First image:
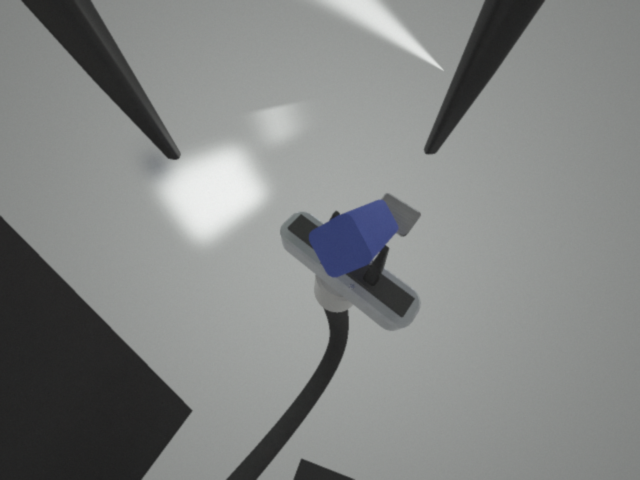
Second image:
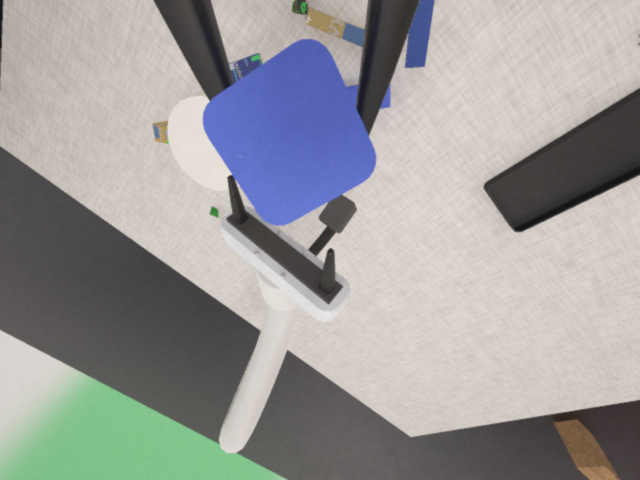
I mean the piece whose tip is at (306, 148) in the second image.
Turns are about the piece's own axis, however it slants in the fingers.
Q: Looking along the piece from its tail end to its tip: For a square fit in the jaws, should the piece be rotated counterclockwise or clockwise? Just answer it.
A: clockwise

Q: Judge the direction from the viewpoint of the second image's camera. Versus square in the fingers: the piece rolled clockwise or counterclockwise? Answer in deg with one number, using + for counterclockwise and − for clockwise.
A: 28

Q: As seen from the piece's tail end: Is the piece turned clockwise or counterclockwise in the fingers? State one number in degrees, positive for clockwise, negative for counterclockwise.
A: -28
